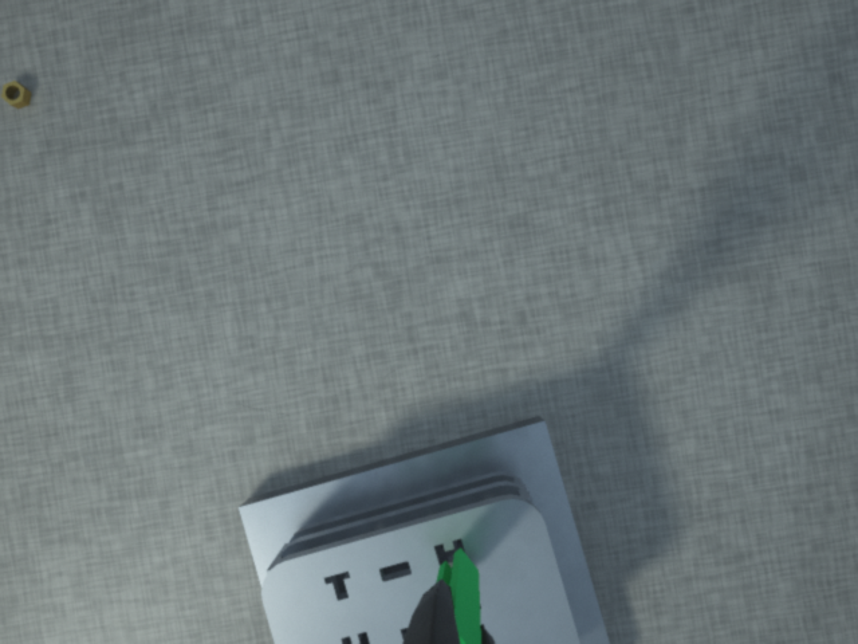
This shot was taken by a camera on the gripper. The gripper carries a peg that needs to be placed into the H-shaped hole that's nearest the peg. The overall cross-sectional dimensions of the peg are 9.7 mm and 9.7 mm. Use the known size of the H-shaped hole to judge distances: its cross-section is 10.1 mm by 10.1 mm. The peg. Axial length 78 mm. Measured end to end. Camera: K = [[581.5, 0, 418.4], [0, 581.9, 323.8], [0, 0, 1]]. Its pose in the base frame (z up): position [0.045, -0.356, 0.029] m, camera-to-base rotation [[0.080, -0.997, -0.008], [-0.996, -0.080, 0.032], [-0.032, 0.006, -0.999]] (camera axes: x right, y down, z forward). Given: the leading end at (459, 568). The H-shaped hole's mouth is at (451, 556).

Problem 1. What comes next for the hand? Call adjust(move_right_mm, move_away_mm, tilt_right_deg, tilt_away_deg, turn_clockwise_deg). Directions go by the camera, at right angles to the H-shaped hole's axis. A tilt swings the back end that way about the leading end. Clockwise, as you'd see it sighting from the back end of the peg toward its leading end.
adjust(-2.4, -3.3, 3, 9, 25)
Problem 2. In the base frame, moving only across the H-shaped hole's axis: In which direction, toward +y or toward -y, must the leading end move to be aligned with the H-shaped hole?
+y
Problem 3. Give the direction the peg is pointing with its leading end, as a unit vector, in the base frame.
[-0.16, -0.07, -0.99]
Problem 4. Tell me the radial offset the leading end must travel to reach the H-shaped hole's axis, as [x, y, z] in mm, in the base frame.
[2.9, 2.8, 0.0]
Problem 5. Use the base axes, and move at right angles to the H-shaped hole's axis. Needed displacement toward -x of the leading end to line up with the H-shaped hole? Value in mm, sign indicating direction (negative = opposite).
-2.9
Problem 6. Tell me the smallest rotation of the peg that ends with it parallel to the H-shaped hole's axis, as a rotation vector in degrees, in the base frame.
[4, -9, 0]
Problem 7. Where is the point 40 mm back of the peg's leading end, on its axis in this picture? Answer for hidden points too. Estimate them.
(455, 604)
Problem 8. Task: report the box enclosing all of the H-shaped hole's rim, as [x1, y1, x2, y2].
[434, 539, 468, 572]
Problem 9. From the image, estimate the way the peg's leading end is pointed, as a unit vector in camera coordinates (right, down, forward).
[0.09, 0.16, 0.98]
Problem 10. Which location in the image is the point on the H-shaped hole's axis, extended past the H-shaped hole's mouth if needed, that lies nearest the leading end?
(451, 559)
